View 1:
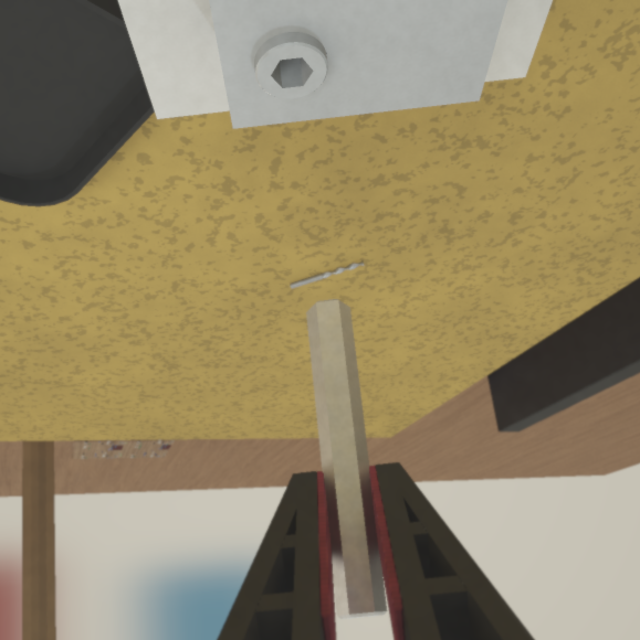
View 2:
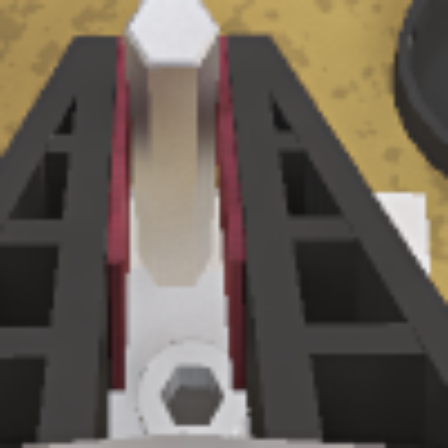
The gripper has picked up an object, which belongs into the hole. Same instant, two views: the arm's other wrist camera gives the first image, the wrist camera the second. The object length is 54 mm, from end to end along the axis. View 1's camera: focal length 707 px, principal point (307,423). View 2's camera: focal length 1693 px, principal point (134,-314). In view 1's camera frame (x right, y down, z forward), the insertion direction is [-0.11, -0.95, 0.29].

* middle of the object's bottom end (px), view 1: (327,307)
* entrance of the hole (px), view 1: (292,73)
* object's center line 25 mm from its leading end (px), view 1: (342,439)
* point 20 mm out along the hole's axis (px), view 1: (303,156)
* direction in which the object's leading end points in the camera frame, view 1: [-0.09, -0.95, 0.29]
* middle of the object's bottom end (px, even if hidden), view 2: (175,256)
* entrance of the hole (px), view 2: (192,395)
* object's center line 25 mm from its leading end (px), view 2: (173,165)
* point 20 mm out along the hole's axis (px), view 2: (189,348)
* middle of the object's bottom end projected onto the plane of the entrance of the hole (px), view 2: (185,395)
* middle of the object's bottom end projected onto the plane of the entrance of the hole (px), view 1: (296,72)
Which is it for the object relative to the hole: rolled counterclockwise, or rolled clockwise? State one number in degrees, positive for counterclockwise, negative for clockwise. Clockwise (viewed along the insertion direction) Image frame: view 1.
3
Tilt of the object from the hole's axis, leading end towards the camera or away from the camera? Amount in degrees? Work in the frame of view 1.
0°
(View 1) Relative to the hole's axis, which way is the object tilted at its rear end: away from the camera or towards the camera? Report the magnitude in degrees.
0°
